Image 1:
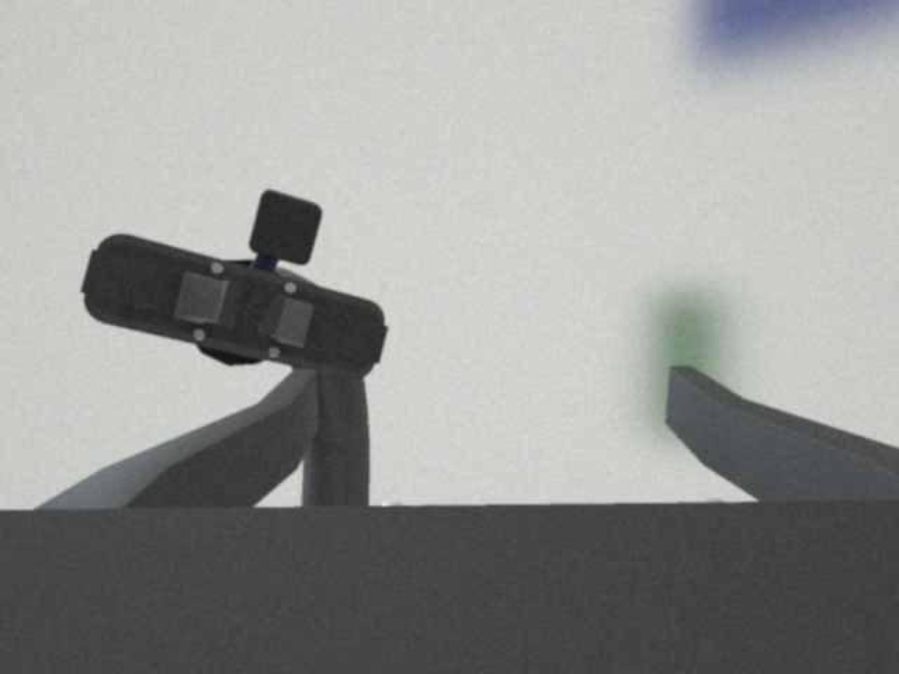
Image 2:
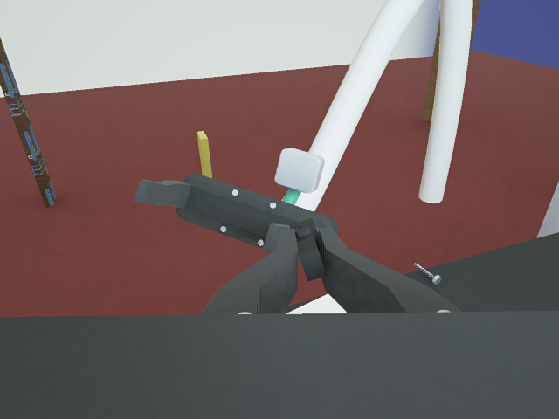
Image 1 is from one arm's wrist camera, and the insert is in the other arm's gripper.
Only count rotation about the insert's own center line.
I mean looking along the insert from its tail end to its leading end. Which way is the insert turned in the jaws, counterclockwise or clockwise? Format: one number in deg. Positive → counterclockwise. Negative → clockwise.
19.3
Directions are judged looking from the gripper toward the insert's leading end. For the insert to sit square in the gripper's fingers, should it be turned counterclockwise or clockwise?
Clockwise
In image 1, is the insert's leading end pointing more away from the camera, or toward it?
Toward
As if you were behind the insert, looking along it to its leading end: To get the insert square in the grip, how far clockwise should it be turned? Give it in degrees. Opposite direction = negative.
19.3
